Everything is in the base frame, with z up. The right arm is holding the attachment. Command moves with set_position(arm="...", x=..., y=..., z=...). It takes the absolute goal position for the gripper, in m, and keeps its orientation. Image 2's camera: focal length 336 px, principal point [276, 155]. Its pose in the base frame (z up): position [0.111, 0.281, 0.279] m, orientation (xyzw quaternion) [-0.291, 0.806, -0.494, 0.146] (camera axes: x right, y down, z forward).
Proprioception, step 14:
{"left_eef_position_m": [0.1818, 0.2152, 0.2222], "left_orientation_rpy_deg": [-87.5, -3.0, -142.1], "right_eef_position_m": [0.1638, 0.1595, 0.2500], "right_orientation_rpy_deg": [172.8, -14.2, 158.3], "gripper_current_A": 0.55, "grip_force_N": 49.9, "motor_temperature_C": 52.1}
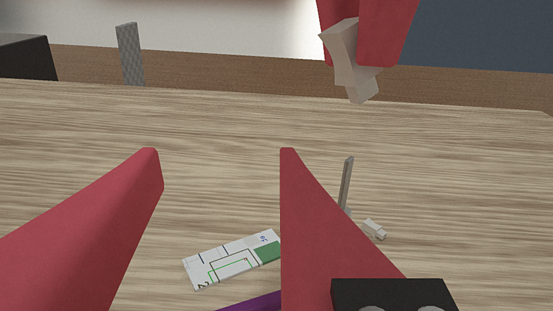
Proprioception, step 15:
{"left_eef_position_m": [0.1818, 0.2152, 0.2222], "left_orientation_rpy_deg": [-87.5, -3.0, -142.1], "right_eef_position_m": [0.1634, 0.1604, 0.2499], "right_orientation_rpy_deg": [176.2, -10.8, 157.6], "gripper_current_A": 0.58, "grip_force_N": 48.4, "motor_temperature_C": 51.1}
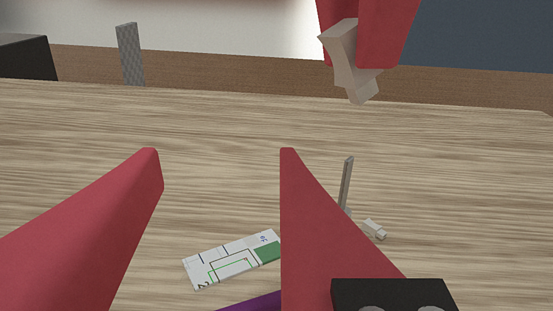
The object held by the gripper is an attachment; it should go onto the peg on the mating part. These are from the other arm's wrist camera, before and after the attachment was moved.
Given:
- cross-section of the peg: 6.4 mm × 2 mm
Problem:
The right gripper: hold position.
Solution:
set_position(arm="right", x=0.1634, y=0.1604, z=0.2499)

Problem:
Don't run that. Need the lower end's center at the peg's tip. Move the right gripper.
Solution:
set_position(arm="right", x=0.1656, y=0.1595, z=0.2215)

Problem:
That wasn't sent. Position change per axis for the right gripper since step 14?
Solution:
[-0.0004, 0.0009, -0.0001]

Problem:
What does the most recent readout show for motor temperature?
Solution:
51.1 C
